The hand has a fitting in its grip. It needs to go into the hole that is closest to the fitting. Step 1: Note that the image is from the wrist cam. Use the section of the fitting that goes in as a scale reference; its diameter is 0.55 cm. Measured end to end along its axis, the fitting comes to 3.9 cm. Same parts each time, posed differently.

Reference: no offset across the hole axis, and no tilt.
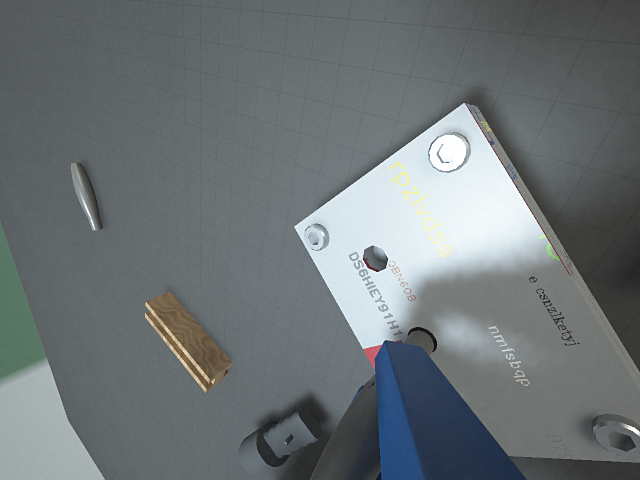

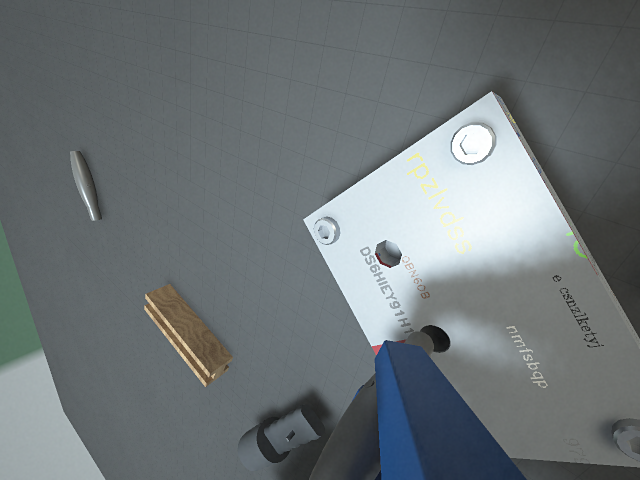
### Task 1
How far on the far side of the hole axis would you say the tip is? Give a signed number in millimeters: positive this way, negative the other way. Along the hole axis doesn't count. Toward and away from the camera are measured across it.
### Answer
2.3

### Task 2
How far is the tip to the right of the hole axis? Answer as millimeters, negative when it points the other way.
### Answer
-1.9
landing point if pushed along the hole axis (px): (422, 341)

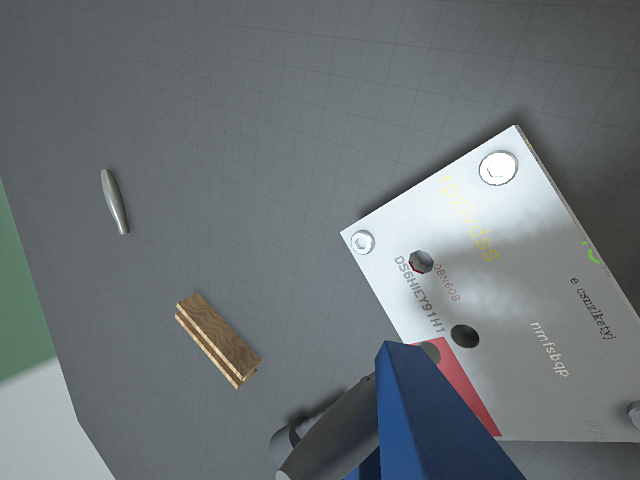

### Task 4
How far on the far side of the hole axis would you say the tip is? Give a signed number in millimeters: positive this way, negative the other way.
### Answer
-0.7

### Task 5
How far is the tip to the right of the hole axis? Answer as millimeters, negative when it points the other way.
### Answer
-5.0
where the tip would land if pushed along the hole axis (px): (444, 323)

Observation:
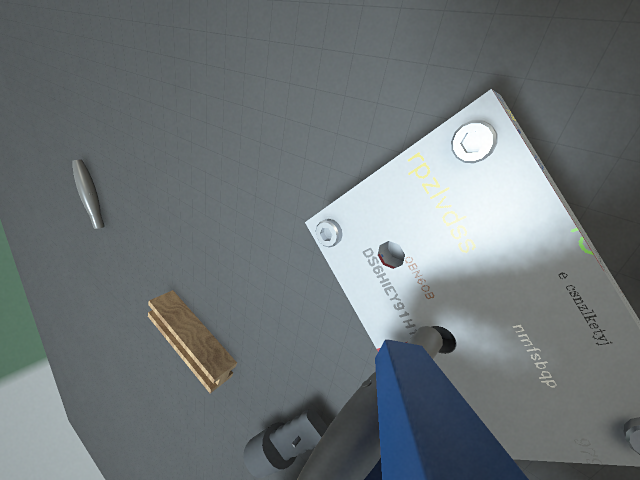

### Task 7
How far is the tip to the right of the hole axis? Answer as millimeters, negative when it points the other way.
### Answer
-1.9
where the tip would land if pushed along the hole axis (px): (431, 335)

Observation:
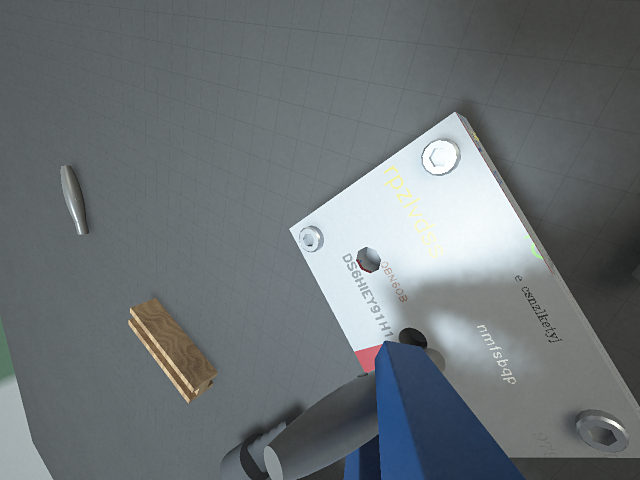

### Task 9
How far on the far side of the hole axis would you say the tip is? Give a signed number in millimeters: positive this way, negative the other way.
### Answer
0.2

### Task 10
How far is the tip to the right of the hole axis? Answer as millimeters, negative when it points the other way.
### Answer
5.5
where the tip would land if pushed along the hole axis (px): (436, 356)

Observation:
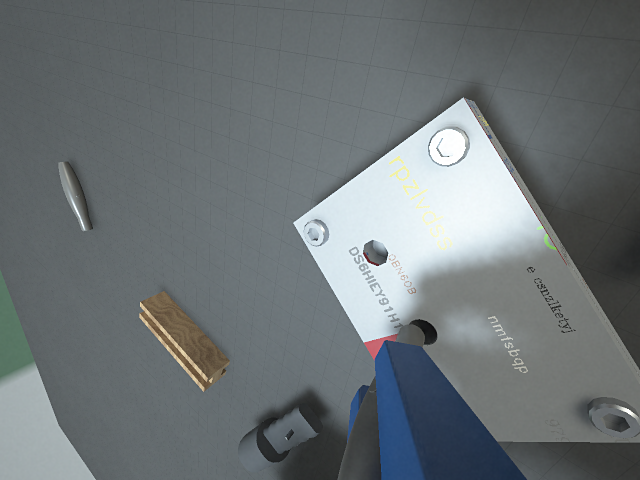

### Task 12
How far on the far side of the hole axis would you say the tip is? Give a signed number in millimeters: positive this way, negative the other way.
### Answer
0.6

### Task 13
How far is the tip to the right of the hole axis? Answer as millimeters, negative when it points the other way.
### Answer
-1.6
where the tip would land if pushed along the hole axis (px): (414, 330)
